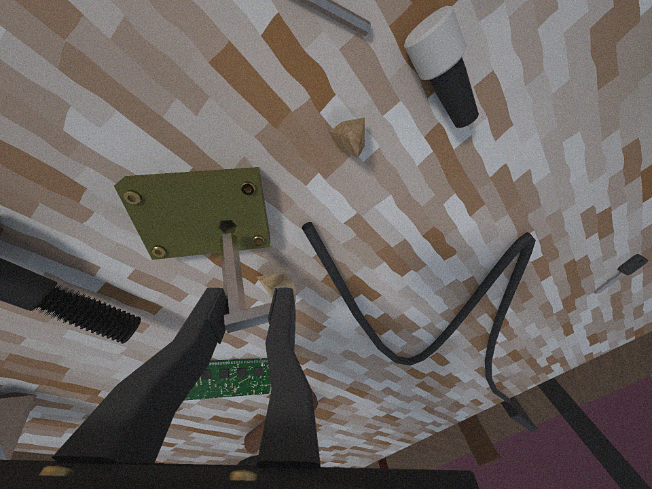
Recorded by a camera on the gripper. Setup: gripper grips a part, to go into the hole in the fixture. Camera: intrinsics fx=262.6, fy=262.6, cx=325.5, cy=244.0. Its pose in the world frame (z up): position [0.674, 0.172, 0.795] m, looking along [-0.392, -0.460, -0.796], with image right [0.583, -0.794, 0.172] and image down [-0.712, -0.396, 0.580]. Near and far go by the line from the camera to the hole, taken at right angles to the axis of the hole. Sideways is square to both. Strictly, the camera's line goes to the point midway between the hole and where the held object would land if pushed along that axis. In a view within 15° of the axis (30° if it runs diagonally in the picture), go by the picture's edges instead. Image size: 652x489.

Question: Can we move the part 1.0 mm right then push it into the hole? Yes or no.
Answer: No. That move goes the wrong way. Swing the part's back end 13° left and 14° to the near side, pivoting on its tip. Move the part 1.0 mm left. Then push it straight in.
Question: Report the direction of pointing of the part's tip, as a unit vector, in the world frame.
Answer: [0.17, 0.28, -0.94]
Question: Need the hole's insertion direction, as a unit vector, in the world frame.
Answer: [0.00, 0.00, -1.00]
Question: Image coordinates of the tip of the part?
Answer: [228, 237]
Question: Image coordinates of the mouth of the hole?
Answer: [228, 227]
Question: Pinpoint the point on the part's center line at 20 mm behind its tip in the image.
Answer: [232, 272]
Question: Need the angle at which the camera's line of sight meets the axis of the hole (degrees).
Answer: 33°
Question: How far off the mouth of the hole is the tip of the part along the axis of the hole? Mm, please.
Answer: 7.8 mm
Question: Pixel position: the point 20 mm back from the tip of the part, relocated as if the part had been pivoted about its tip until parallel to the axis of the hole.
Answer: [222, 263]
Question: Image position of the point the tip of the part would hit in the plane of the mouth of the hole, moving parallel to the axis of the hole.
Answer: [230, 228]
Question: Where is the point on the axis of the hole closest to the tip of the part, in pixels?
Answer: [226, 236]
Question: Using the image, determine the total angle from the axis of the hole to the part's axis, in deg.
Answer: 19°
